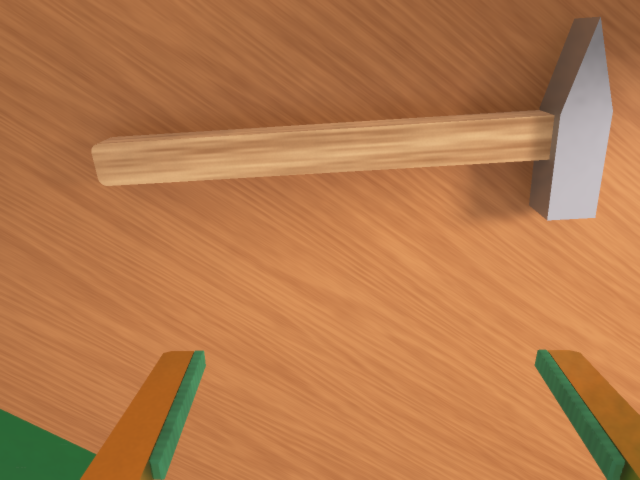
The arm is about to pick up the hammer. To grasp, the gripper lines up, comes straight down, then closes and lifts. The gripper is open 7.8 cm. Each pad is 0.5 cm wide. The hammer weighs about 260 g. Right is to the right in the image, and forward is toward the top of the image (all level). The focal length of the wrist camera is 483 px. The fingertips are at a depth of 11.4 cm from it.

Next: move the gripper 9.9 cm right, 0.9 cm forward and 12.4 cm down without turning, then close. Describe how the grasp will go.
It's held firmly, and lifts cleanly.
